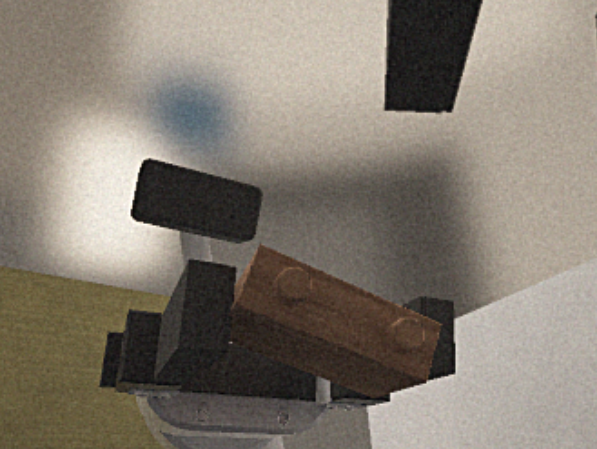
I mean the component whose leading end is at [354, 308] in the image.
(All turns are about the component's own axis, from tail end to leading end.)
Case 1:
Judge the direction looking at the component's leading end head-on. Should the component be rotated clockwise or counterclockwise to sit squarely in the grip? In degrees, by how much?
16 degrees counterclockwise
